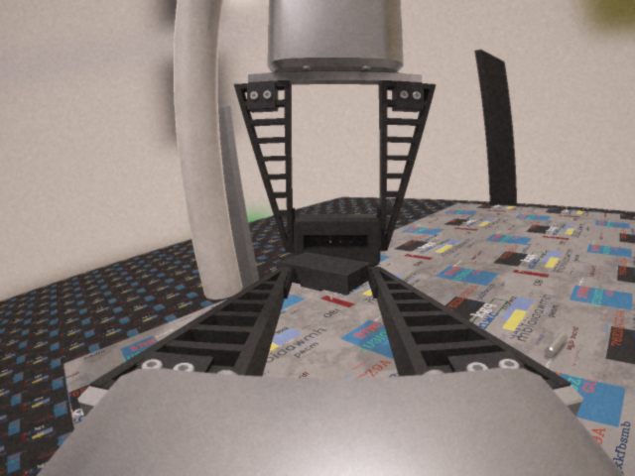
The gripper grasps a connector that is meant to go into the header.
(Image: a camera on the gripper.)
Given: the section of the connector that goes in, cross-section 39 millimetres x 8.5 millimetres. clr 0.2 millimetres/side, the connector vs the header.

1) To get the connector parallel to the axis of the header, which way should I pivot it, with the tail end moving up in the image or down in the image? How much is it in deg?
Up, 1°
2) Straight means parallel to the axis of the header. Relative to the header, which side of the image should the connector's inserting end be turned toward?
Left
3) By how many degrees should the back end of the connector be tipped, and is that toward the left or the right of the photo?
35°, toward the right.
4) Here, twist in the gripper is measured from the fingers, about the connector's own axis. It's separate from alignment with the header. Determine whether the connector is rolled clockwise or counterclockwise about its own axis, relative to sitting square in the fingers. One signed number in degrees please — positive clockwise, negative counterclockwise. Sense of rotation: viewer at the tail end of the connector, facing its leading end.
0
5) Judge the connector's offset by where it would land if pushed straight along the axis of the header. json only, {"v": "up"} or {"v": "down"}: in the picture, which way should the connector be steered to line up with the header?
{"v": "up"}
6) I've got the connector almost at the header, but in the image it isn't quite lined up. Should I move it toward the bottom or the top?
top
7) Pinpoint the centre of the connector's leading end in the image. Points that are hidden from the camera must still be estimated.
(337, 265)
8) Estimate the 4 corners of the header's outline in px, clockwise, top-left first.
(302, 235), (369, 234), (368, 249), (302, 249)
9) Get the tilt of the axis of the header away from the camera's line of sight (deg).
12°
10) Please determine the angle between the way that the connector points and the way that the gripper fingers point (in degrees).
34°
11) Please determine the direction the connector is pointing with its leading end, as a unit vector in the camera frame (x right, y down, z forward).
[0.56, -0.19, 0.81]
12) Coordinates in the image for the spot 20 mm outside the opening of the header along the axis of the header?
(337, 249)
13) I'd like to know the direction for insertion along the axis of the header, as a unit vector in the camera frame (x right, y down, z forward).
[-0.02, -0.20, 0.98]
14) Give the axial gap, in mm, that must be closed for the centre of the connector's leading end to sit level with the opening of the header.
Unclear from nearly end-on: about 15 to 37 mm. A side view would help.
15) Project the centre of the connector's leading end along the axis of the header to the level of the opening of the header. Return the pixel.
(335, 251)
